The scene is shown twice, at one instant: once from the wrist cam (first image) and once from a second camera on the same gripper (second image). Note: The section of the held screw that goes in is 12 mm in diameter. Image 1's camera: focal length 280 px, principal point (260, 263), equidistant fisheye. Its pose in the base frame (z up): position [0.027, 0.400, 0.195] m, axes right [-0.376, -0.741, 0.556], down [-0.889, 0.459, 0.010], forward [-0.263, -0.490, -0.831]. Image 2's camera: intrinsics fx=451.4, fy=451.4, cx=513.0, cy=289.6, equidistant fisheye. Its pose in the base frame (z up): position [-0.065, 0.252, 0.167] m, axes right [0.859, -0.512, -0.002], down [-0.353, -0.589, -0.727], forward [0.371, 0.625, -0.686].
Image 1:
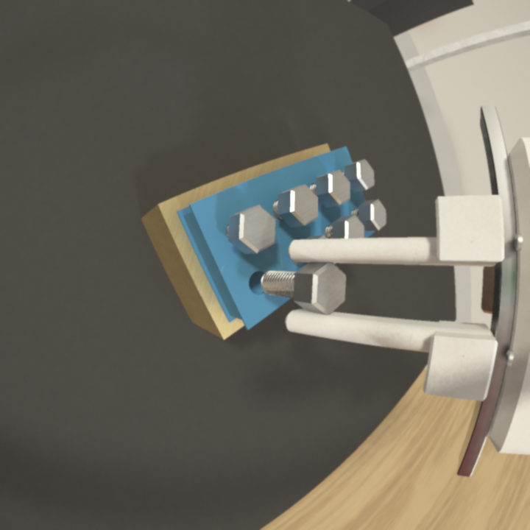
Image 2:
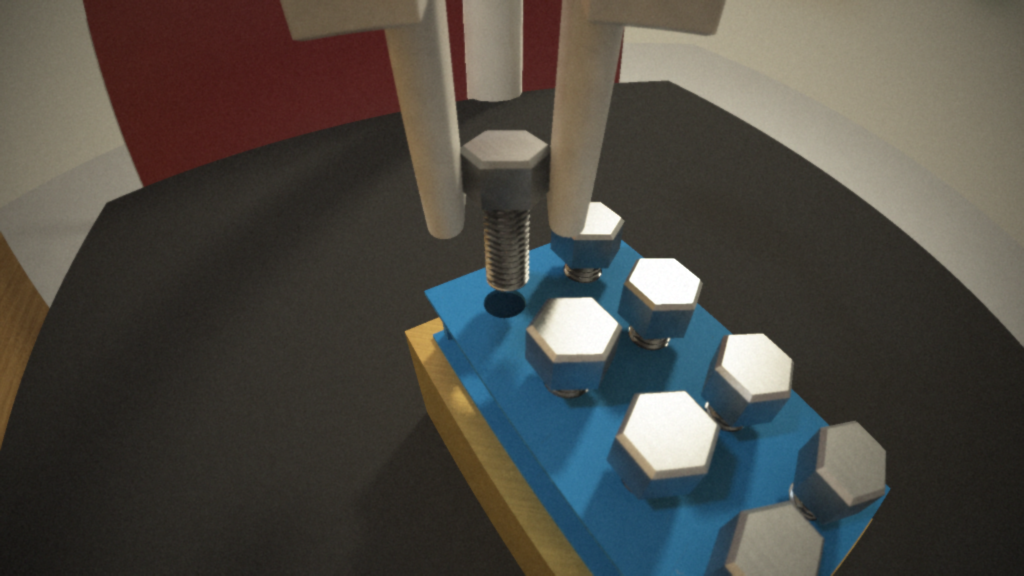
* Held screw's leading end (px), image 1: (270, 282)
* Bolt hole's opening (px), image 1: (258, 282)
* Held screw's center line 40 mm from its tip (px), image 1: (331, 288)
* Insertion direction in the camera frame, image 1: [-0.56, -0.01, 0.83]
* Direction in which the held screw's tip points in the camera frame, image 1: [-0.56, -0.01, 0.83]
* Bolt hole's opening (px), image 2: (504, 302)
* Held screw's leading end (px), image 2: (507, 278)
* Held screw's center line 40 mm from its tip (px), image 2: (505, 144)
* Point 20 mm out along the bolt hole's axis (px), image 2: (503, 248)
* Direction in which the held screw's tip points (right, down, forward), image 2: [0.00, 0.73, 0.69]
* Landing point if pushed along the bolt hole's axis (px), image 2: (507, 303)
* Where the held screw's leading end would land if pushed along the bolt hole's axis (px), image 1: (259, 281)
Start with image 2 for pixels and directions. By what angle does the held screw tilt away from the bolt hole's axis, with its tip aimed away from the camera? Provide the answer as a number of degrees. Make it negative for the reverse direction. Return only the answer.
0.0
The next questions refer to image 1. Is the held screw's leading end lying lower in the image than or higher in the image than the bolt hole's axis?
Higher
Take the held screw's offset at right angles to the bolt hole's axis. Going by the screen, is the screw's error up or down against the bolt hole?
The error is up on the screen.
